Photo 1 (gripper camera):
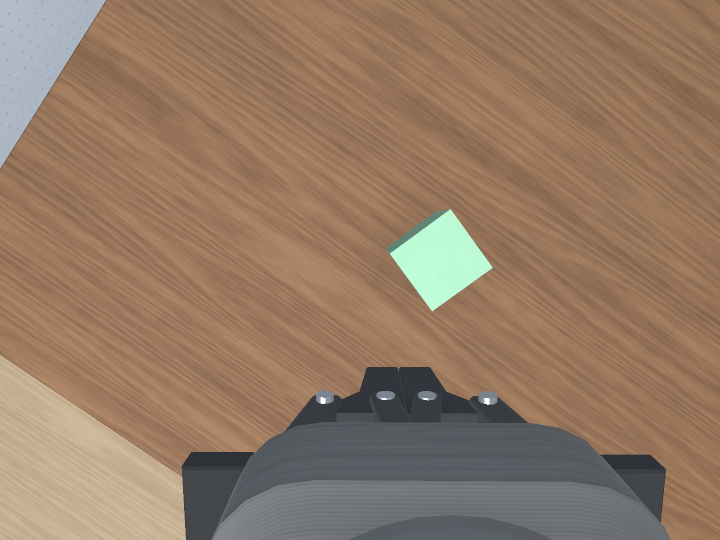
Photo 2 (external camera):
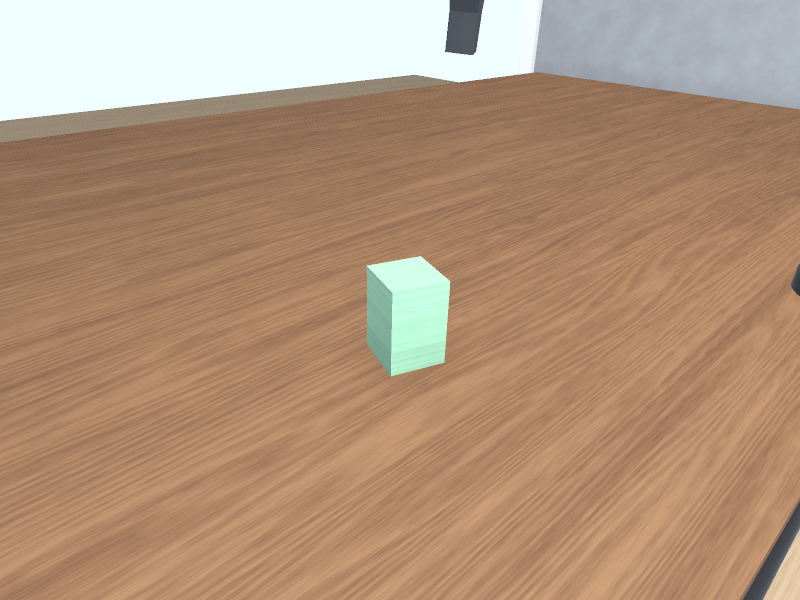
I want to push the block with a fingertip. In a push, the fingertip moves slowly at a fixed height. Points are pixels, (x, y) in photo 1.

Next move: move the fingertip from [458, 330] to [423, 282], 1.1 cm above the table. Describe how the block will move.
It slides, and turns clockwise by about 35° (seen from above).
